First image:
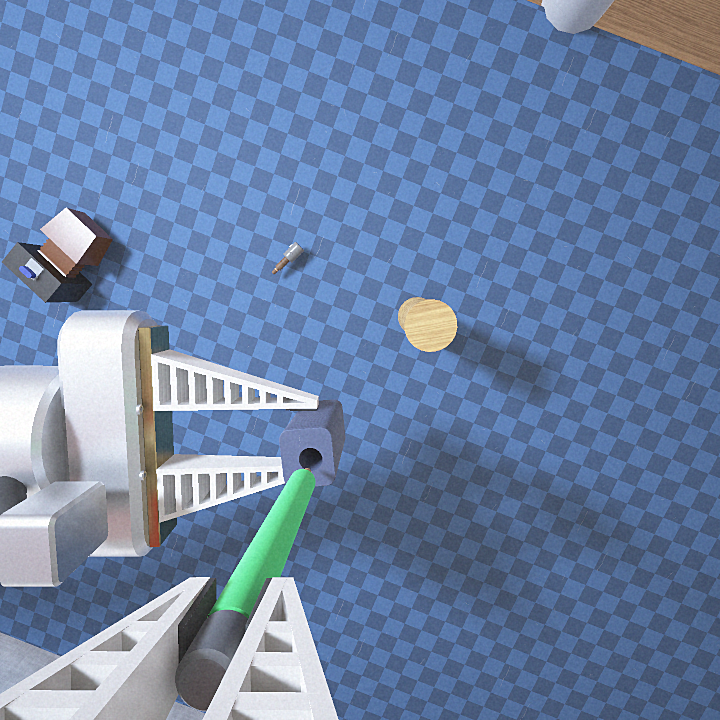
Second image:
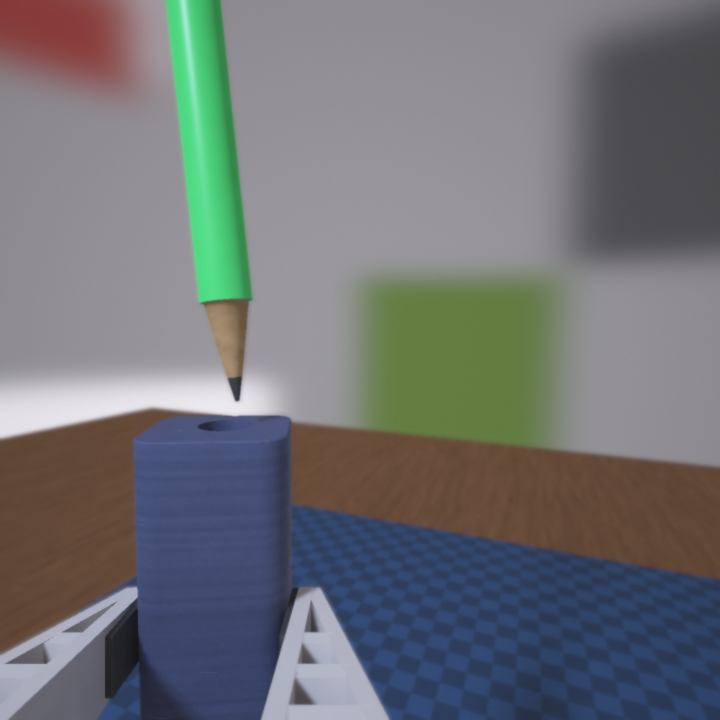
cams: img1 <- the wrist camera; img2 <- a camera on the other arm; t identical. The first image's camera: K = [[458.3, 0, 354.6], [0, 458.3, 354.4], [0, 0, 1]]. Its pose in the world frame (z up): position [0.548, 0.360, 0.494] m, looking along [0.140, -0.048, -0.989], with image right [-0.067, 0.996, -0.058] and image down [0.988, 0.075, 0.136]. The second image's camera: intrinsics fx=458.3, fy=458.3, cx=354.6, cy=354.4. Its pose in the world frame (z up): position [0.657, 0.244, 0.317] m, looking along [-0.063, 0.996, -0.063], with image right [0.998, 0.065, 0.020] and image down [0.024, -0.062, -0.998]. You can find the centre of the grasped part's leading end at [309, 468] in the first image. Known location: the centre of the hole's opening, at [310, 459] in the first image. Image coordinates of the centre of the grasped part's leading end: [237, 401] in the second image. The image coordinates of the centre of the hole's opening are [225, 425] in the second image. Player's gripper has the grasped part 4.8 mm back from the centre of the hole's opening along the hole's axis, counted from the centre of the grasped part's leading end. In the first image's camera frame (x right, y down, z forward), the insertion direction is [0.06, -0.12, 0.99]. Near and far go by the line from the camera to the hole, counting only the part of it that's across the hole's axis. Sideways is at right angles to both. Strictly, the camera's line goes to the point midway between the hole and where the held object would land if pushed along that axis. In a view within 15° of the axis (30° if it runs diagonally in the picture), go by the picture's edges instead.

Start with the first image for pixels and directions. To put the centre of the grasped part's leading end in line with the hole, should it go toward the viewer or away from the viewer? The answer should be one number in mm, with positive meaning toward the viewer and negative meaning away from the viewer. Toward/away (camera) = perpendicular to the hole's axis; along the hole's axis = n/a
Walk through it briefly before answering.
The first image: leading end at [309, 468], hole at [310, 459]
The second image: leading end at [237, 401], hole at [225, 425]
Let g be the gap along the axis, d the offset away from the first image's camera, and s the offset to the right in the first image
s ≈ 1.0 mm
In the first image it looks 3.9 mm out along the axis: 0.37 g + 0.93 d - 0.01 s = 3.9
In the second image it looks 4.6 mm out along the axis: 0.98 g - 0.13 d + 0.16 s = 4.6
Solving: g = 4.8 mm, d = 2.3 mm
Answer: +2.3

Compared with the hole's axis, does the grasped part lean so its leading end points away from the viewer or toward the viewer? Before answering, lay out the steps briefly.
Leading end at [309, 468]
50 mm back along its center line: [289, 508]
If it were straight, that would be at [285, 523]
The difference has a component of 15.1 px toward the viewer
At about 2.81 px/mm, that's 15.1 / 2.81 = 5.4 mm
Its tail end leans asin(5.4 / 50) = 6° that way, so its leading end points away from the viewer
Answer: Away

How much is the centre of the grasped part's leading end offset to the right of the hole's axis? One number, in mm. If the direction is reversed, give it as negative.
+1.0

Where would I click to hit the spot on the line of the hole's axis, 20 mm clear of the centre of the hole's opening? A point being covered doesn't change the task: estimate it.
[303, 476]

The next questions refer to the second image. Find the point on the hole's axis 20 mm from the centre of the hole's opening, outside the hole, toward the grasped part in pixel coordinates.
[224, 326]

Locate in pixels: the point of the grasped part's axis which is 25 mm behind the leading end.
[223, 277]

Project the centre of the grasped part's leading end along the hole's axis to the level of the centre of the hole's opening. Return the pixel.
[237, 425]

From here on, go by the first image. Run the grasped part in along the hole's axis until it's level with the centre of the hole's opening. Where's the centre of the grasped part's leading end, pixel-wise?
[310, 464]
